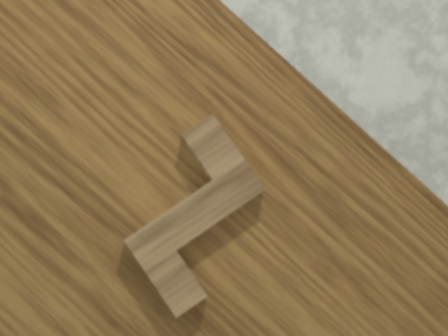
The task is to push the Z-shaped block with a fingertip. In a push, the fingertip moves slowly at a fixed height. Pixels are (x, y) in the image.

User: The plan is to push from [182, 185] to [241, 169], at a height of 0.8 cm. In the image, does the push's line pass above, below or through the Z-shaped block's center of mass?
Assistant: Above it

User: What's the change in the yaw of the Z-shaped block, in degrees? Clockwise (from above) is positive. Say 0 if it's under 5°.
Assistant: 18
